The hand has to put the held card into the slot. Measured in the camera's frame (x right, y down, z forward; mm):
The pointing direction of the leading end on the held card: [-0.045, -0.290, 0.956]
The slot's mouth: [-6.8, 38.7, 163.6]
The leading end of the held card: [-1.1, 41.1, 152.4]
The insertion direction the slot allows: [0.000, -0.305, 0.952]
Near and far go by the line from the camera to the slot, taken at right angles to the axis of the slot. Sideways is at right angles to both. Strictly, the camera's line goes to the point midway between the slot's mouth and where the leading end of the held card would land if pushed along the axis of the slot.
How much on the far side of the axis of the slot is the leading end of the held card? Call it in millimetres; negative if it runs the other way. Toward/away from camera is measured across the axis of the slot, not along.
-1

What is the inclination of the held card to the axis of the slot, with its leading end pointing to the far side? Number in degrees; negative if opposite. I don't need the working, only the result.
1

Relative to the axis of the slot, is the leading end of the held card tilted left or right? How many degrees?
3 degrees left

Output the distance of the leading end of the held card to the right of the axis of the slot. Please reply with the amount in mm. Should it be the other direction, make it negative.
6
